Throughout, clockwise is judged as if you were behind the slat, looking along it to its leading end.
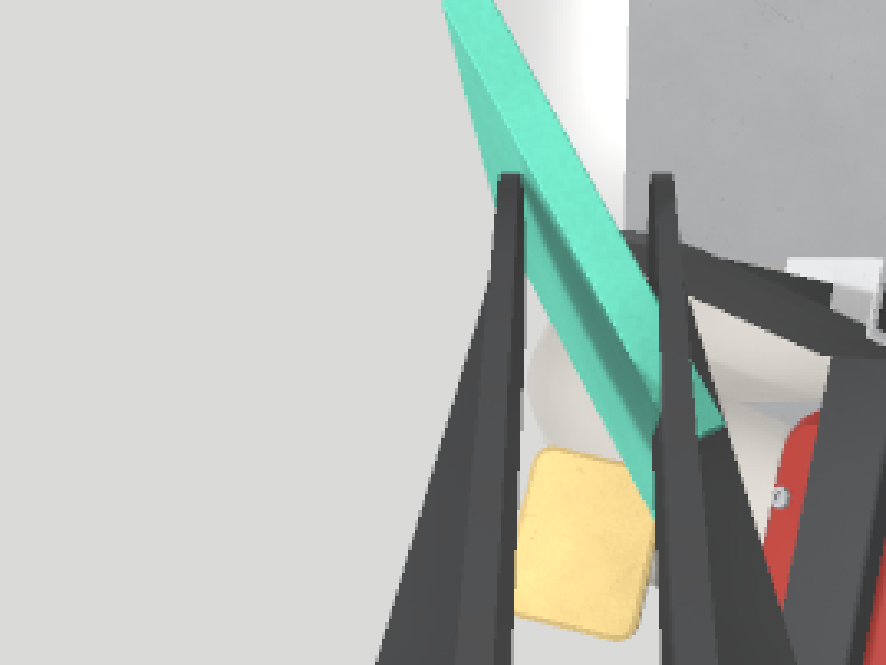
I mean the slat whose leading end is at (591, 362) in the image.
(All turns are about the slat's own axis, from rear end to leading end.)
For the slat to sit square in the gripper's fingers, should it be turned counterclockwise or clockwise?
Clockwise
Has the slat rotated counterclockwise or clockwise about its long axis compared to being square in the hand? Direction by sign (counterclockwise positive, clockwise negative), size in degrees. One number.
27
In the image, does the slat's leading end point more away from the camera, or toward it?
Away
